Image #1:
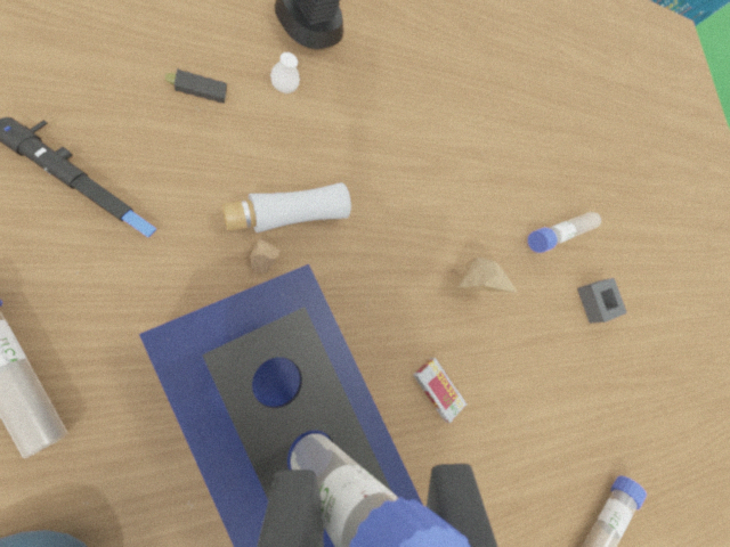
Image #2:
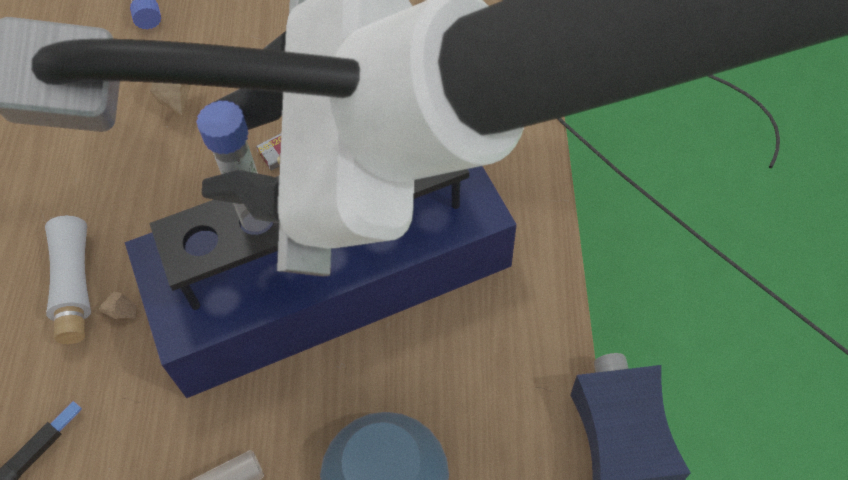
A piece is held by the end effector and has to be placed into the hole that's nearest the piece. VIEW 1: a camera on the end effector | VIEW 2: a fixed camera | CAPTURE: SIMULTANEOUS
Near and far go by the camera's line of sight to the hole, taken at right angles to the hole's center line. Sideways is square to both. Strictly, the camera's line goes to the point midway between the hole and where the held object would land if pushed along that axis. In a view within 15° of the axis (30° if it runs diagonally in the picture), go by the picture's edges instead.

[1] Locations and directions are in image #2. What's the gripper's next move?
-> It's lined up and straight, so guide it straight in.

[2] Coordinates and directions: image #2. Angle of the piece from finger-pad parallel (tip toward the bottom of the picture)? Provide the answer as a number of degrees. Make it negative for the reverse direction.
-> 21.8

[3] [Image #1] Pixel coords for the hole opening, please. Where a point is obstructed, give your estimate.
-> [312, 456]

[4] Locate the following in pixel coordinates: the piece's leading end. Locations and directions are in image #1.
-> [312, 457]

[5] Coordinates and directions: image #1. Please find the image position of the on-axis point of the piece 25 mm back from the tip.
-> [330, 478]

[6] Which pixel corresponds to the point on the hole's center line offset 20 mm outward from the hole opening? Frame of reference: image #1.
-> [326, 473]

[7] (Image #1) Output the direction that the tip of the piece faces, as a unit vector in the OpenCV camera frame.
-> [-0.37, 0.22, 0.90]

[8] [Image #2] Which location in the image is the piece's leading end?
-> [256, 219]

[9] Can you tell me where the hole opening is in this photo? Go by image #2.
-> [256, 219]

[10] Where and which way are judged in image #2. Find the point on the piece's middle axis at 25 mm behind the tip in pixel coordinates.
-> [246, 193]

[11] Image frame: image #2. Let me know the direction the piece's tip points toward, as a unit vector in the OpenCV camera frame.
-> [0.03, 0.51, 0.86]

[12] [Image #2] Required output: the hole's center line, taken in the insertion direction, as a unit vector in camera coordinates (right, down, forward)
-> [0.03, 0.51, 0.86]

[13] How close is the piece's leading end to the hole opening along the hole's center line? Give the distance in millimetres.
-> 0.2 mm

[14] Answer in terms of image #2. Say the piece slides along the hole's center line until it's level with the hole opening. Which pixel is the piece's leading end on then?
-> [256, 219]

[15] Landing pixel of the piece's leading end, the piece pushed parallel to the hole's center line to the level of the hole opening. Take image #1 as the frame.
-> [312, 456]

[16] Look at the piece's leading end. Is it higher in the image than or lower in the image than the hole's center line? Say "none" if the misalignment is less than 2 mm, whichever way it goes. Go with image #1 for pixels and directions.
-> none

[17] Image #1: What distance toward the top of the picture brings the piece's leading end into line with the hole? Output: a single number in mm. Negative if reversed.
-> 0.0
